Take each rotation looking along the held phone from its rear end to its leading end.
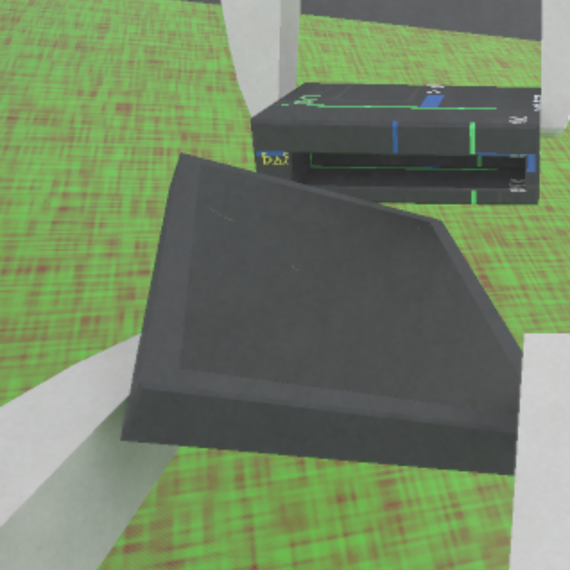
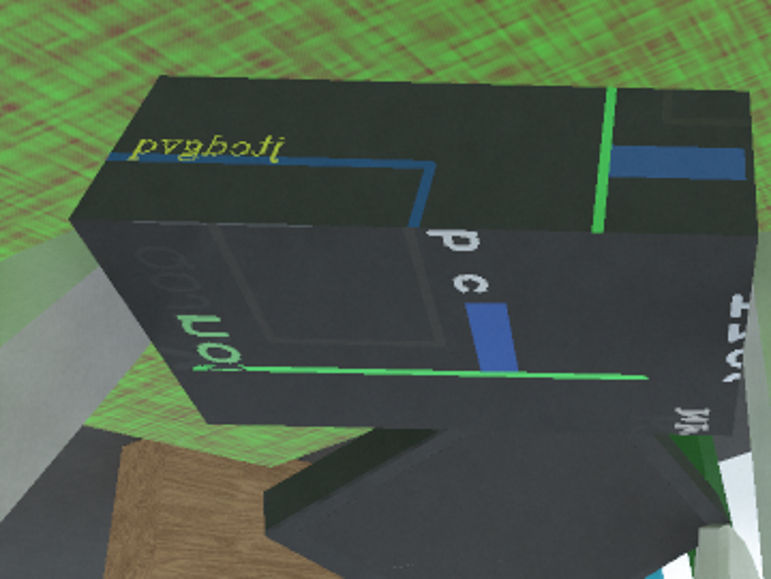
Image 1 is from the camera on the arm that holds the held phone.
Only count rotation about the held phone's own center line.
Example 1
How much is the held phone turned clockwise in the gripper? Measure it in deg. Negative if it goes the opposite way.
23

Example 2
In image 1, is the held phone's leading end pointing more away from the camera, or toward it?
Away

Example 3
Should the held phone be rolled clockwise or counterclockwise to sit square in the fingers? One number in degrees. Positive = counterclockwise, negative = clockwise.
23
